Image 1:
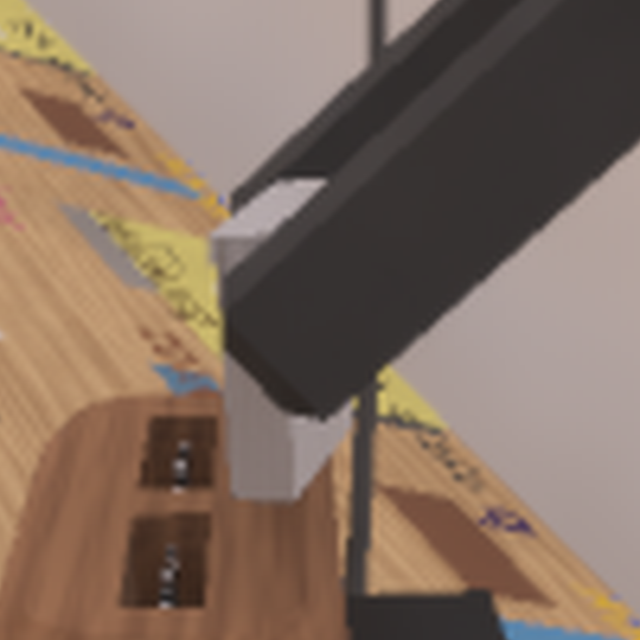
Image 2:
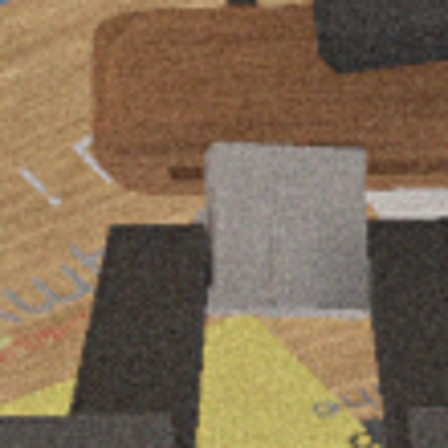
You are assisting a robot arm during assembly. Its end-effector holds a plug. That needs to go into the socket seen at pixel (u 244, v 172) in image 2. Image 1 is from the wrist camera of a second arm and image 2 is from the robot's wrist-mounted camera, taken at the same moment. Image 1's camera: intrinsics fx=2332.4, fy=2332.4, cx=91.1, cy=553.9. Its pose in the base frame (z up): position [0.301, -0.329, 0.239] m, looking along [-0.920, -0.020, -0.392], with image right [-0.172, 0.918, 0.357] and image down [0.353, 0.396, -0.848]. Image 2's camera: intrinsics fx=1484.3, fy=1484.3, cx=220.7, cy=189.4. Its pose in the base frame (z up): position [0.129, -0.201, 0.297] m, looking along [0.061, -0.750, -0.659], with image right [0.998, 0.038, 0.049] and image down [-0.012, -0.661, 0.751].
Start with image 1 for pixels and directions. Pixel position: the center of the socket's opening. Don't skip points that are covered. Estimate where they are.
(179, 451)

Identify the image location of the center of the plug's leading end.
(294, 464)

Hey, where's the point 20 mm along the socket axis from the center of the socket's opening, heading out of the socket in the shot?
(171, 175)

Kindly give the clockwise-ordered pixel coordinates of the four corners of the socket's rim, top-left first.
(149, 417), (218, 416), (213, 488), (137, 489)

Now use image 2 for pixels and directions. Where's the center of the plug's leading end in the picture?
(284, 150)

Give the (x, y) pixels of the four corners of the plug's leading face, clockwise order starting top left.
(213, 140), (363, 148), (351, 159), (204, 152)

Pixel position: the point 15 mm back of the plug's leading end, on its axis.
(287, 283)

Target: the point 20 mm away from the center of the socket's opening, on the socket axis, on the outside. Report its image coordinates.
(247, 341)

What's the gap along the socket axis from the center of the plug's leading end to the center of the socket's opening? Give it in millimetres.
0.3 mm

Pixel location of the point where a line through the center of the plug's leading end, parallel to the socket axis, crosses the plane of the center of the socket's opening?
(283, 147)

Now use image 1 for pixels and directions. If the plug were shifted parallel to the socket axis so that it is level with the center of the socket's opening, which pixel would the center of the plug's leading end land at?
(294, 468)

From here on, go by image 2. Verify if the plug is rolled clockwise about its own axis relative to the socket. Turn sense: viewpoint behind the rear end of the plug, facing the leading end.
Yes

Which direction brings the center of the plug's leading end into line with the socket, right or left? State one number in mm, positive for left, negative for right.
4.5

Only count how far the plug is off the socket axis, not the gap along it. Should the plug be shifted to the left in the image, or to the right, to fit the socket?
It should be shifted to the left.

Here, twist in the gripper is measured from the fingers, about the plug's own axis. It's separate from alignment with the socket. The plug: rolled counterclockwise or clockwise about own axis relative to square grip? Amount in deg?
Clockwise, 15 degrees

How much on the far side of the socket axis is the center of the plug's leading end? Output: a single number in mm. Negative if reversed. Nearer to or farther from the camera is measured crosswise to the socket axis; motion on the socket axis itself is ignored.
-8.3

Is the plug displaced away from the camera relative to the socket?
No
